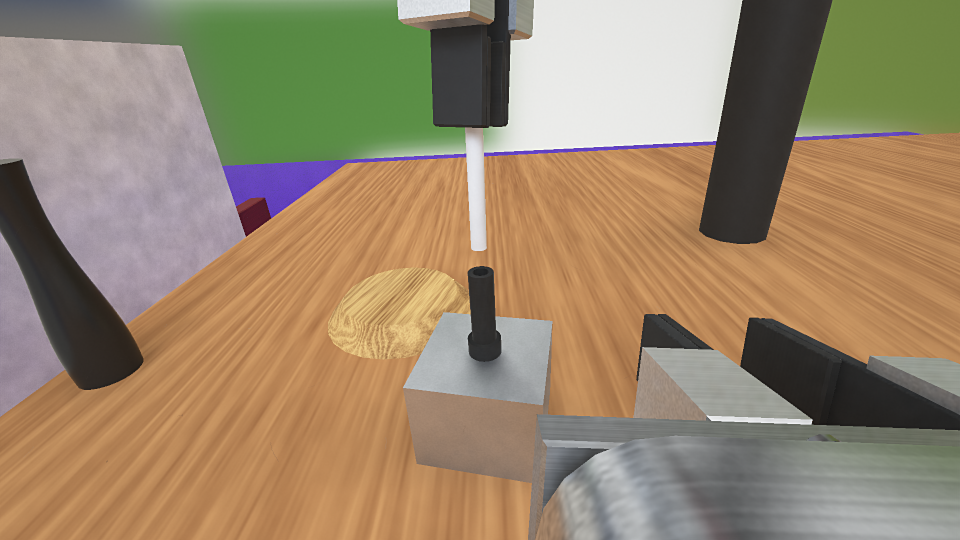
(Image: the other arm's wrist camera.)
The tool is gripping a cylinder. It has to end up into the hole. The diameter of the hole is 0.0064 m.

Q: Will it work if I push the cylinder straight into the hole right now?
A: Yes. It's lined up and straight, so push it straight in.
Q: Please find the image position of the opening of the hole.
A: [480, 272]
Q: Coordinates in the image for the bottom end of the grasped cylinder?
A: [478, 247]
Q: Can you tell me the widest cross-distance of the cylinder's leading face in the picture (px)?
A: 16
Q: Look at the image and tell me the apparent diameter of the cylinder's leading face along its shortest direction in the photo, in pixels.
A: 6
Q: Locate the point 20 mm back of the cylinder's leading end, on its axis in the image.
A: [476, 197]
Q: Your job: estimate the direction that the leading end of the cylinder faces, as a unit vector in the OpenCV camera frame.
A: [0.04, 0.88, 0.47]
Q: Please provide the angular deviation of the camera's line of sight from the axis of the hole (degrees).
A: 63
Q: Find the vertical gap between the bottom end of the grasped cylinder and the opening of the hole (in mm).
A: 10.4
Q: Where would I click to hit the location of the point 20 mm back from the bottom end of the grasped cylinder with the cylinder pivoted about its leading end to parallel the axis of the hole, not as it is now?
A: [476, 196]
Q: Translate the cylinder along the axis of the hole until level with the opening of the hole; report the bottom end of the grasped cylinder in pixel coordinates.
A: [480, 272]
